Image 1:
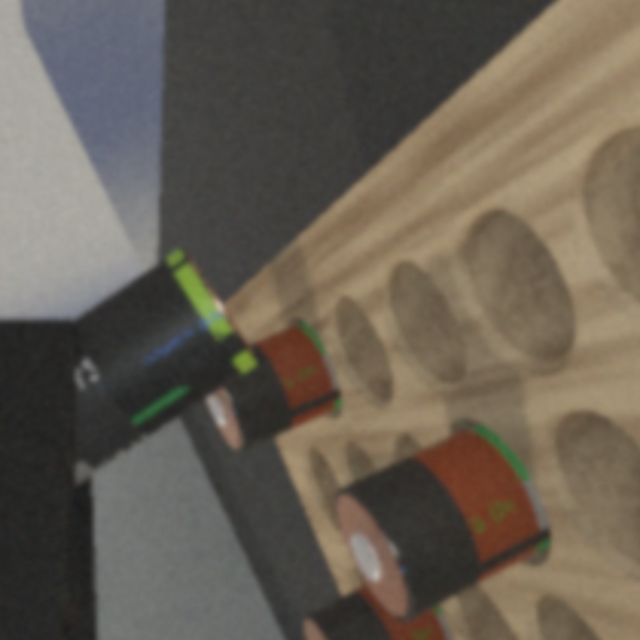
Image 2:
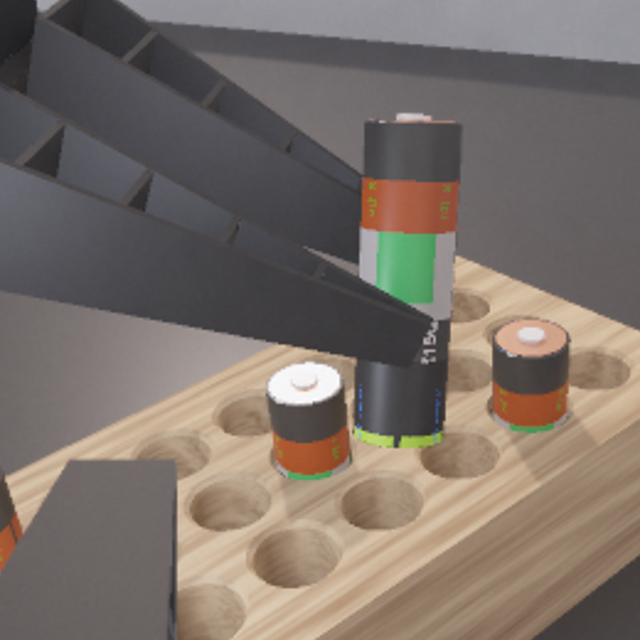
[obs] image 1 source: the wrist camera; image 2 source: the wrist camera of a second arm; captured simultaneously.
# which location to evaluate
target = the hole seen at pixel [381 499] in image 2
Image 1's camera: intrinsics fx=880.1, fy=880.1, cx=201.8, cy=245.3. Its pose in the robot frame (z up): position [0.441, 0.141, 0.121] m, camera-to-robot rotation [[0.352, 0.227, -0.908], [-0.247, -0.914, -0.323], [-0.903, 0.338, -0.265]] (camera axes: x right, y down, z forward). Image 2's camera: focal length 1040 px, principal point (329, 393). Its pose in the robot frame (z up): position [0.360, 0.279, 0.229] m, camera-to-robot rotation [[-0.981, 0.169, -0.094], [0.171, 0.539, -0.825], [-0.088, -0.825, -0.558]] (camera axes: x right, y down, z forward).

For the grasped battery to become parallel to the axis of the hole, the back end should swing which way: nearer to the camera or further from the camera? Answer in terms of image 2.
Nearer
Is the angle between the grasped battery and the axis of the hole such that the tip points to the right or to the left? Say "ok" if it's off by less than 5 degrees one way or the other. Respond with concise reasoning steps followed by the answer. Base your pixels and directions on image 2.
Tip at (398, 435)
50 mm back along its center line: (409, 216)
If it were straight, that would be at (385, 238)
The difference has a component of 27.2 px to the right
At about 4.76 px/mm, that's 27.2 / 4.76 = 5.7 mm
Its back end leans asin(5.7 / 50) = 7° that way, so its tip points to the left
So: Left
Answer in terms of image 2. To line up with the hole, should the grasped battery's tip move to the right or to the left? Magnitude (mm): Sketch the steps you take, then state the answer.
Tip at (398, 435), hole at (381, 499)
Gap along the axis ≈ 30.9 mm
Pushed straight in, it lands at (404, 536)
Its miss has a component of 20.4 px to the right
Scale that way ≈ 3.97 px/mm
Offset = 20.4 / 3.97 = 5.1 mm
So: Left, 5.1 mm
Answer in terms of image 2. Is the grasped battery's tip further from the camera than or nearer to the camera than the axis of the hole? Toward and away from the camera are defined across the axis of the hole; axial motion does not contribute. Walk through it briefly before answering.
Image 2: tip at (398, 435), hole at (381, 499)
Image 1: tip at (220, 304), hole at (418, 325)
Let g be the gap along the axis, d the offset away from image 2's camera, and s the offset to the right in image 2
s ≈ 5.1 mm
In image 2 it looks 14.2 mm out along the axis: 0.77 g + 0.64 d - 0.01 s = 14.2
In image 1 it looks -14.5 mm across the axis (down is positive): 0.76 d - 0.65 s = -14.5
Solving: g = 30.7 mm, d = -14.7 mm
So: Nearer
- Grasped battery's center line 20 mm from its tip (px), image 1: (110, 378)
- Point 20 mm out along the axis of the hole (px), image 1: (312, 371)
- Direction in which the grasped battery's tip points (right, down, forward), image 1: [0.83, -0.56, -0.01]
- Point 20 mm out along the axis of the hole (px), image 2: (376, 437)
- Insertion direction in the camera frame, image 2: [0.09, 0.83, 0.56]
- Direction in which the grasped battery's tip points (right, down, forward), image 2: [-0.03, 0.97, 0.25]
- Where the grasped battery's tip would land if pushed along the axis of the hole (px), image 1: (393, 235)
